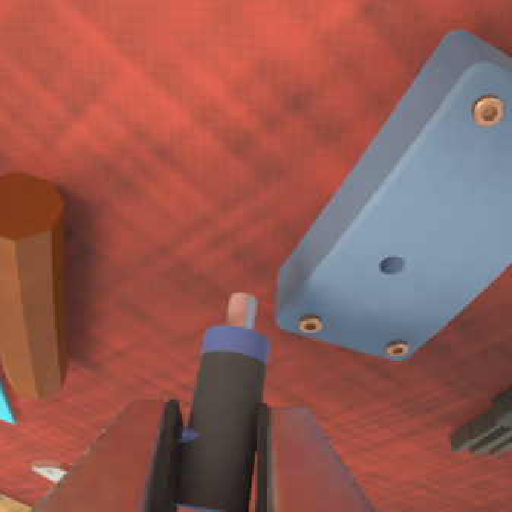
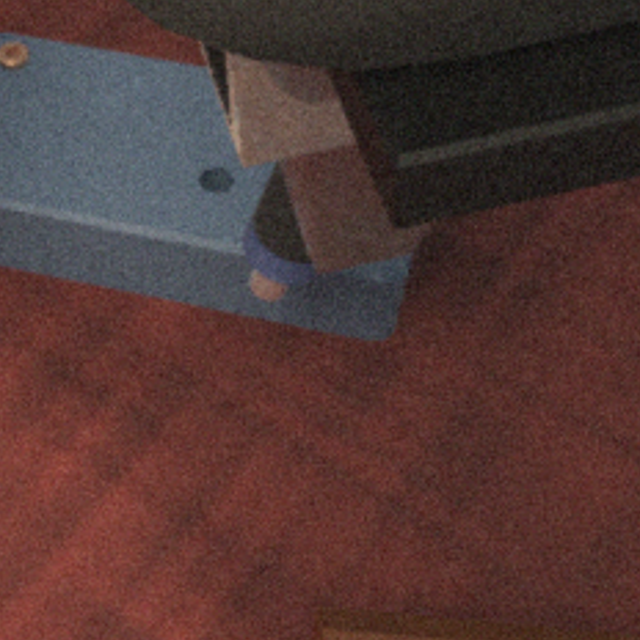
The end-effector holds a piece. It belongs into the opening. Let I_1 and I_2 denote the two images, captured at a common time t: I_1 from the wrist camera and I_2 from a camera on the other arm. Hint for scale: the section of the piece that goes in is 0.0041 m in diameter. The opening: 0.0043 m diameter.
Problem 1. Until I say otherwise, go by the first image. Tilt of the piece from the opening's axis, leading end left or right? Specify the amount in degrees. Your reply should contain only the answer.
Right, 5 degrees

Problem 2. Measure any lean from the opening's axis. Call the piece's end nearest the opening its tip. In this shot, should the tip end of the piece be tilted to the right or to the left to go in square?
It should be tilted to the left.

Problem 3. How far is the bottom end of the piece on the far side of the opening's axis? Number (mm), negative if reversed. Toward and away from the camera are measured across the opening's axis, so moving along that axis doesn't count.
-2.4

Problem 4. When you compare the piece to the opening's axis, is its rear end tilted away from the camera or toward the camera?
Away

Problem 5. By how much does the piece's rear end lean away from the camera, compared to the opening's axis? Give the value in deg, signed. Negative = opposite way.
11

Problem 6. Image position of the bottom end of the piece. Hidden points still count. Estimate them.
(243, 299)

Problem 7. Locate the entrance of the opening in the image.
(392, 265)

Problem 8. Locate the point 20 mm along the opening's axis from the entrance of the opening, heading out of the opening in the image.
(409, 370)

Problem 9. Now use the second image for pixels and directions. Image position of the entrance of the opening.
(216, 180)

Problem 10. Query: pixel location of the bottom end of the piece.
(267, 286)

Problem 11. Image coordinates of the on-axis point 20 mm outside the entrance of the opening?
(226, 63)

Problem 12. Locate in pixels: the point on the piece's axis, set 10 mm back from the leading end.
(293, 231)

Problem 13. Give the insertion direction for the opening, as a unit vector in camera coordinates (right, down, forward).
[0.02, 0.66, 0.75]

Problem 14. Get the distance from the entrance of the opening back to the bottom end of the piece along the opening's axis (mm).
8.1 mm

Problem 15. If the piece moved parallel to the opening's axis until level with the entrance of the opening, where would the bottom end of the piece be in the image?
(261, 329)

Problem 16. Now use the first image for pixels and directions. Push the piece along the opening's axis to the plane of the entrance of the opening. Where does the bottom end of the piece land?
(248, 260)

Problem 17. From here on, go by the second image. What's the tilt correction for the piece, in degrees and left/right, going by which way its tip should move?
12° right
